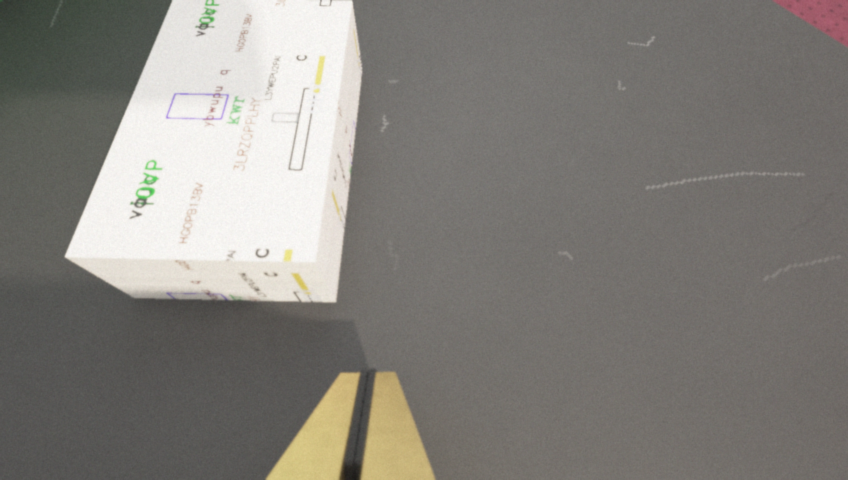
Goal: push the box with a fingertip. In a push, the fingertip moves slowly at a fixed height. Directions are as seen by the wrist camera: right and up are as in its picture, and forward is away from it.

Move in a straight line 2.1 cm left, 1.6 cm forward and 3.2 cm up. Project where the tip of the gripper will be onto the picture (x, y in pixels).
(292, 235)

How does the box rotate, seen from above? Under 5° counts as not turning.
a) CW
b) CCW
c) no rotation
c

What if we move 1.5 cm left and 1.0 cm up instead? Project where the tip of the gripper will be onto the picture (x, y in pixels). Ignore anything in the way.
(296, 344)
